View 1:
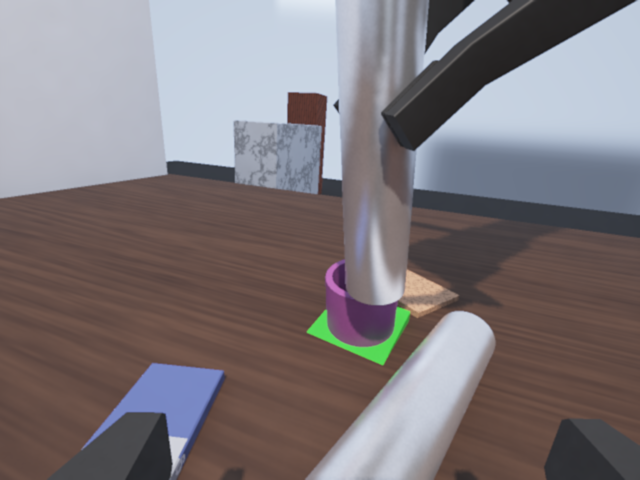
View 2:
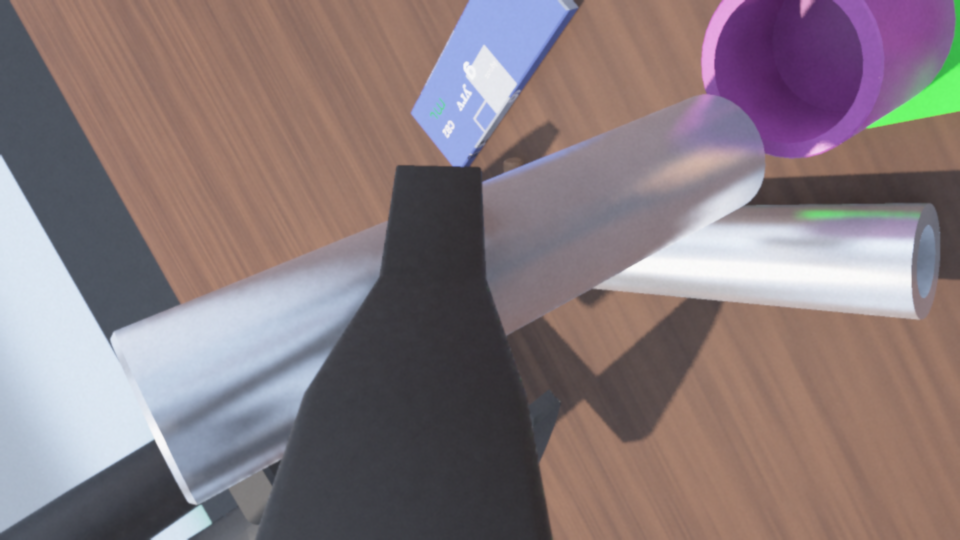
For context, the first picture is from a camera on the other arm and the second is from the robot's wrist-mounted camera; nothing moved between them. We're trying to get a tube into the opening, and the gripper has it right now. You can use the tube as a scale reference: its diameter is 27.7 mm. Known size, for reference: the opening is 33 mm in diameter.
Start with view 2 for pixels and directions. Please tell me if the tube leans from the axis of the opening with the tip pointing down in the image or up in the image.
down

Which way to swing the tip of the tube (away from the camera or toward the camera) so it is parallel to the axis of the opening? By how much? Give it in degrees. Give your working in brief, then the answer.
Tip at (711, 154)
50 mm back along its center line: (547, 232)
If it were straight, that would be at (556, 237)
The difference has a component of 6.0 px away from the camera
At about 3.05 px/mm, that's 6.0 / 3.05 = 2.0 mm
Its tail end leans asin(2.0 / 50) = 2° that way, so its tip points toward the camera
So: away, 2°

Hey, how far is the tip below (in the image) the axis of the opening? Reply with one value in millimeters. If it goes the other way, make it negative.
+9.9

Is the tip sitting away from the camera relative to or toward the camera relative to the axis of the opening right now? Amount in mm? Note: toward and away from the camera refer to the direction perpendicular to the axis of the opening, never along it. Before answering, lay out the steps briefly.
View 2: tip at (711, 154), opening at (781, 68)
View 1: tip at (375, 285), opening at (362, 276)
Let g be the gap along the axis, d the offset away from view 2's camera, and s the offset downward in view 2
s ≈ 9.9 mm
In view 2 it looks 20.0 mm out along the axis: 0.53 g + 0.85 d - 0.05 s = 20.0
In view 1 it looks -3.9 mm out along the axis: 0.82 g - 0.56 d - 0.11 s = -3.9
Solving: g = 9.1 mm, d = 18.4 mm
So: away, 18.4 mm

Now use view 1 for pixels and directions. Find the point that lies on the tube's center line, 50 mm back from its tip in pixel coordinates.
(377, 184)

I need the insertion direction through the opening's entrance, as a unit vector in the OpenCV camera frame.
[0.03, 0.88, 0.48]

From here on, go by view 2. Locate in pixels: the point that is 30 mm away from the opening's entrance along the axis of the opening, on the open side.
(695, 109)

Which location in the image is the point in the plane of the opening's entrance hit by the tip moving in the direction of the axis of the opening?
(734, 142)

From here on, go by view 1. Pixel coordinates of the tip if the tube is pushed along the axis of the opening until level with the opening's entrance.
(374, 300)

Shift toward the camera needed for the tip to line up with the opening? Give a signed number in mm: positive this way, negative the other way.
-19.9

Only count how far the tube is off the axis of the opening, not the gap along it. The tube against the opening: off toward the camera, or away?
toward the camera
